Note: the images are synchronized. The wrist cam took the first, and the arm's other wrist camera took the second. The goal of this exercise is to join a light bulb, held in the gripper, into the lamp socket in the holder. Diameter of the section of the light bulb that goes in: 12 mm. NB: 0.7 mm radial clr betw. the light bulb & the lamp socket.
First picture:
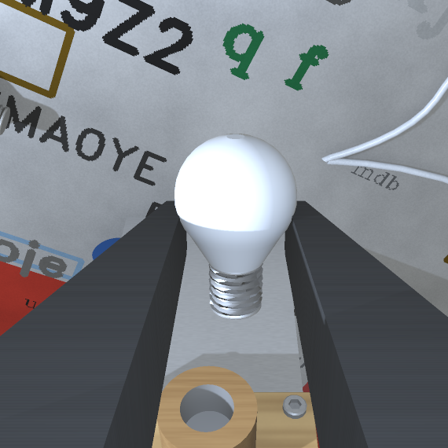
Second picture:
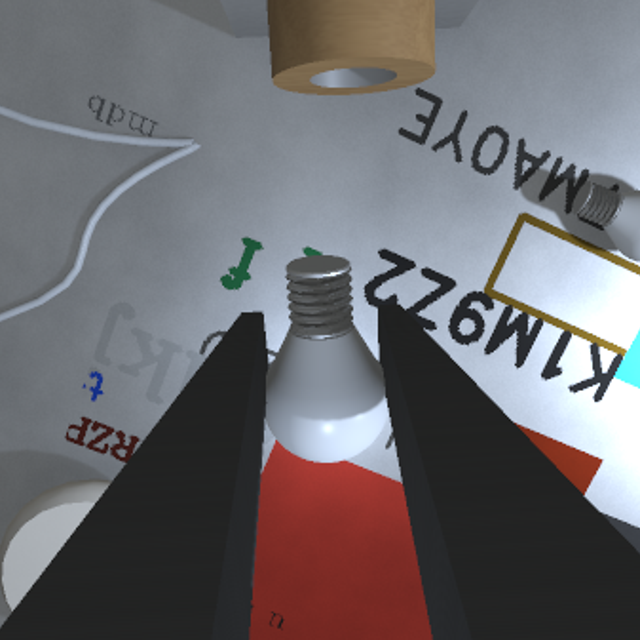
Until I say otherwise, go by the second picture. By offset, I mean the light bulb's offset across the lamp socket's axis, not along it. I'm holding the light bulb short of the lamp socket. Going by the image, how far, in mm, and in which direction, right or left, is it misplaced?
7.4 mm, left
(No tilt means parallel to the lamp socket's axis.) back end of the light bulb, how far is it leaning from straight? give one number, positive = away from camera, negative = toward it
+13°
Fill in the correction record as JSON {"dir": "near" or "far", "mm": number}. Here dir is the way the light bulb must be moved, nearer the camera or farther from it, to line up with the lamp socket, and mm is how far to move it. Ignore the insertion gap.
{"dir": "near", "mm": 7.8}
